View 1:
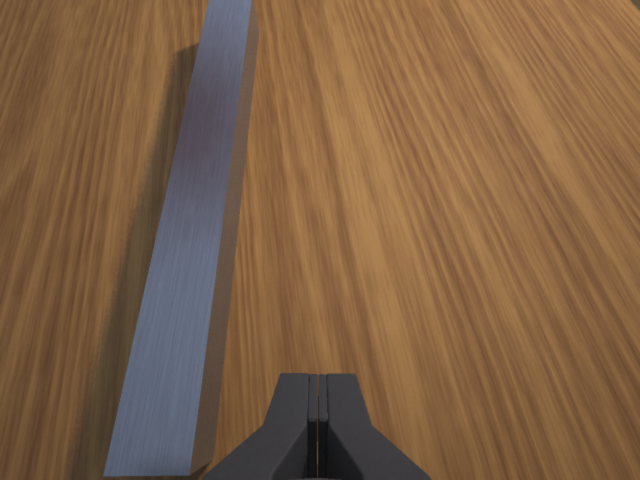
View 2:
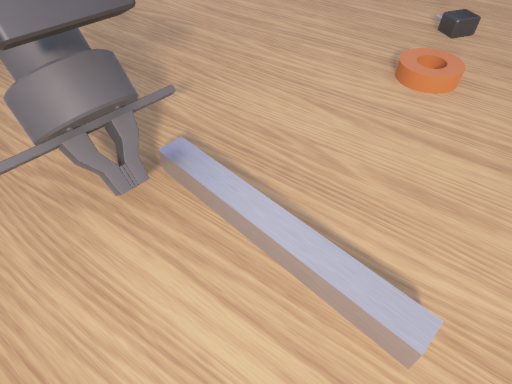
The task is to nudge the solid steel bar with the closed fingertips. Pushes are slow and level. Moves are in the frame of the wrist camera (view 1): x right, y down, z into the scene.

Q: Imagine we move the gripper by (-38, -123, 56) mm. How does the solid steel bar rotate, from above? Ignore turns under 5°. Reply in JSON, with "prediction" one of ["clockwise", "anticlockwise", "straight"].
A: {"prediction": "straight"}
